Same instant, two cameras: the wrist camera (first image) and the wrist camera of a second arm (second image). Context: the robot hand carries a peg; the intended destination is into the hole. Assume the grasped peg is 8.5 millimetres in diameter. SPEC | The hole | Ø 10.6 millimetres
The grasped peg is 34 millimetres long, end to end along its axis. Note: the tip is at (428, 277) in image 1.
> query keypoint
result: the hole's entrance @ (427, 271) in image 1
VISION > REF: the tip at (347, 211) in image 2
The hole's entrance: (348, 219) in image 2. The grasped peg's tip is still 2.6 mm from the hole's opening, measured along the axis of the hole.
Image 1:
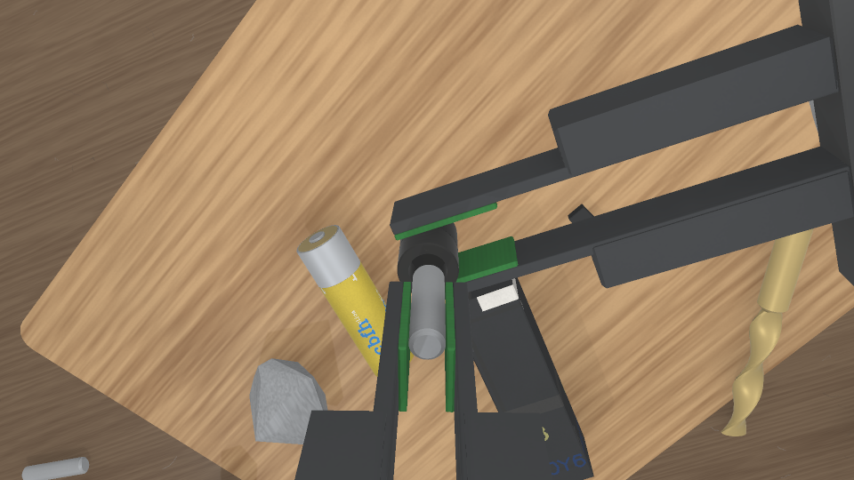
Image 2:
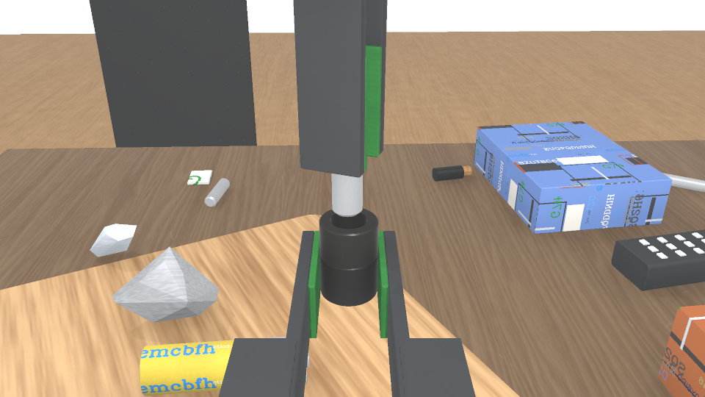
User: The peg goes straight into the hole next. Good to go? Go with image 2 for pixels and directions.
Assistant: Yes. It's lined up and straight, so push it straight in.
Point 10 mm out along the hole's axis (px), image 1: (427, 289)
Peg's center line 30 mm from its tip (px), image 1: (427, 338)
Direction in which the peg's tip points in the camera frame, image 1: [0.01, -0.42, 0.91]
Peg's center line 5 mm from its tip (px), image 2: (347, 195)
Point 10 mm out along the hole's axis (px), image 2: (348, 187)
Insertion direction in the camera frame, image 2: [0.00, 0.89, 0.45]
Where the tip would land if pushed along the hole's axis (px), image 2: (347, 219)
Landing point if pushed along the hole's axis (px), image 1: (428, 272)
